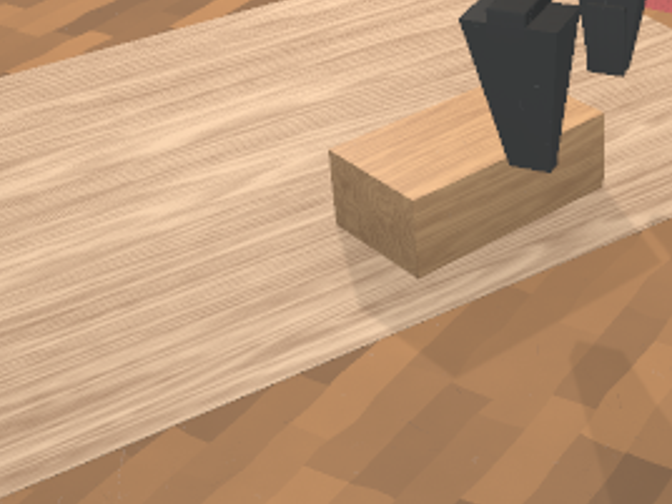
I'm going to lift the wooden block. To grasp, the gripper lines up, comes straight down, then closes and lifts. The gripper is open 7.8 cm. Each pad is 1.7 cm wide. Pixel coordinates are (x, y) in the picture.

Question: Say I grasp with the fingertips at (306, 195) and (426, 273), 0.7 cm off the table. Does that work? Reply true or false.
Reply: true
